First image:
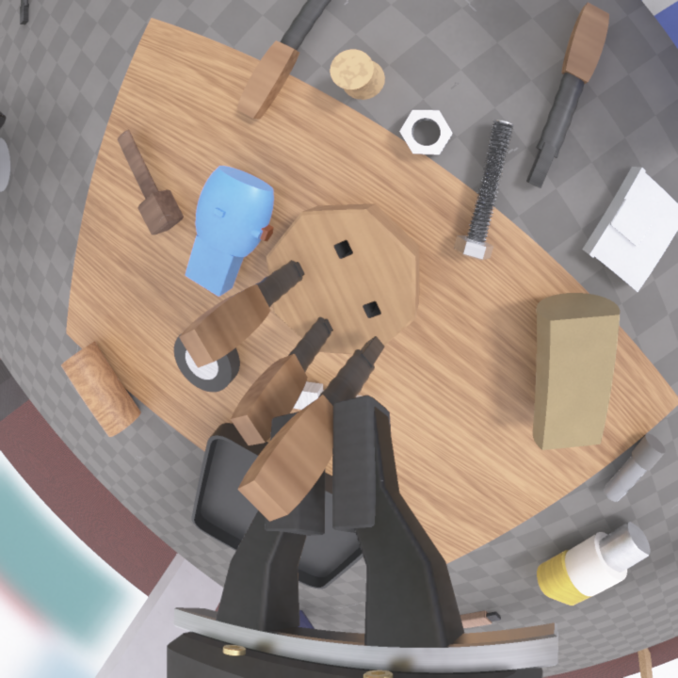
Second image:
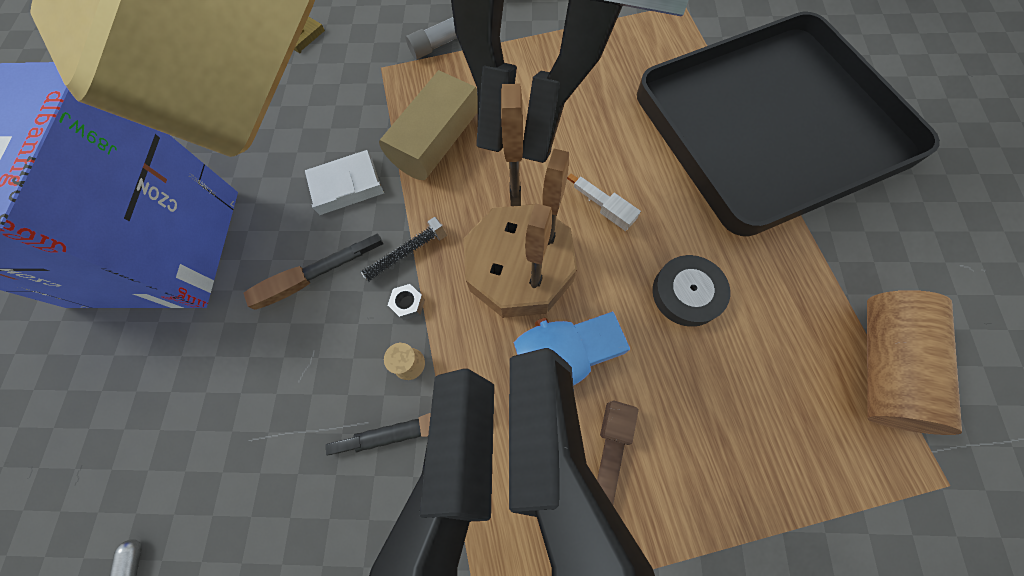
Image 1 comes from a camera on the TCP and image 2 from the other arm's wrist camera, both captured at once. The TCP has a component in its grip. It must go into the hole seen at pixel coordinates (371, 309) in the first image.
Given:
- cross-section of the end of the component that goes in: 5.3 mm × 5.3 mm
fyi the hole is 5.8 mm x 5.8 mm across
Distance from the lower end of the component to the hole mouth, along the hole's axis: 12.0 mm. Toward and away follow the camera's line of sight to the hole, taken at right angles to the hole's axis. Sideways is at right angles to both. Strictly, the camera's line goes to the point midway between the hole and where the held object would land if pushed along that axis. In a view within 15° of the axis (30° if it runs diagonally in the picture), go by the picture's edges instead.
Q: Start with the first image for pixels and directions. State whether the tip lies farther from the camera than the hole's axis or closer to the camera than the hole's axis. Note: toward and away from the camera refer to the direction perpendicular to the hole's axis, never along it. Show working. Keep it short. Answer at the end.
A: The first image: tip at [375, 344], hole at [371, 309]
The second image: tip at [515, 201], hole at [511, 227]
Let g be the gap along the axis, d the offset away from the first image's camera, and s the offset to the right in the first image
s ≈ 6.5 mm
In the first image it looks 10.4 mm out along the axis: 0.42 g + 0.91 d - 0.05 s = 10.4
In the second image it looks 3.4 mm across the axis (right is positive): 0.93 d - 0.37 s = 3.4
Solving: g = 12.0 mm, d = 6.2 mm
Answer: farther
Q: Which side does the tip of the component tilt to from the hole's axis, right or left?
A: right
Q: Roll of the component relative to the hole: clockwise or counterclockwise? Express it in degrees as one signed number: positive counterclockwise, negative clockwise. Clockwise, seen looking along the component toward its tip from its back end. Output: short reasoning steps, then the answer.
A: Across its tip, its midline runs from [370, 339] to [380, 350]
Matched to the hole, that would run from [372, 338] to [378, 351]
So it's rolled about 18° counterclockwise
Answer: +18
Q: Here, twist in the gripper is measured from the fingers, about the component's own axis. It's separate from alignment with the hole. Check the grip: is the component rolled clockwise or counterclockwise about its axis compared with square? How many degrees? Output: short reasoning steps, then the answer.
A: Across its tip, its midline runs from [370, 339] to [380, 350]
Square in the fingers, that would run from [372, 338] to [378, 351]
So it's rolled about 18° counterclockwise
Answer: counterclockwise, 18 deg
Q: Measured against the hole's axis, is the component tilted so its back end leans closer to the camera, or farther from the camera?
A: closer
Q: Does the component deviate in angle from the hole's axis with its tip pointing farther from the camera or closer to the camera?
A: farther
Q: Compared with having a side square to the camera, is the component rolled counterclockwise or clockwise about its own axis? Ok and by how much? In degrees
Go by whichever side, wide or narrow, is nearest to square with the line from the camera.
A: clockwise, 17 deg
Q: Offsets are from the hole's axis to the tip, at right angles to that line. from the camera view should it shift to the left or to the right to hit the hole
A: to the left
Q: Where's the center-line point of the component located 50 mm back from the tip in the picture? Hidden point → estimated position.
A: [320, 422]
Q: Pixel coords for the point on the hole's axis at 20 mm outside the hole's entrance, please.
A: [359, 332]
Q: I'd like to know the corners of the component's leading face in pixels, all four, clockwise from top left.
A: [365, 343], [376, 335], [385, 346], [374, 354]
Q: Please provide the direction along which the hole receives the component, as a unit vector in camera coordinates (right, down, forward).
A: [0.27, -0.44, 0.86]
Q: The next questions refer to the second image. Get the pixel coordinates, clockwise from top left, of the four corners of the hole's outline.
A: [507, 221], [517, 224], [514, 233], [504, 231]
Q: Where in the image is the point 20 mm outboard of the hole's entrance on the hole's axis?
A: [509, 208]
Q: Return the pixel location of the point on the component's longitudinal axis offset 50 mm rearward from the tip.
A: [513, 145]
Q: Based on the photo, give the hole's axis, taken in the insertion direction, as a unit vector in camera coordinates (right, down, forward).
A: [0.03, 0.34, 0.94]
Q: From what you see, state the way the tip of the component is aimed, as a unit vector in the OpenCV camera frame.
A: [0.03, 0.23, 0.97]
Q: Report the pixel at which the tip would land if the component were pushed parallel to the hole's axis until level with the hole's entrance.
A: [516, 213]
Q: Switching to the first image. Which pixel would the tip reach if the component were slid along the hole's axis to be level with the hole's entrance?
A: [381, 330]
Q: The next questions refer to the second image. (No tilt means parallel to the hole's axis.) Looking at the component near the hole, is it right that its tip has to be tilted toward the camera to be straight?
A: Yes
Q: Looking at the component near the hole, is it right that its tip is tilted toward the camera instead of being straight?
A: No
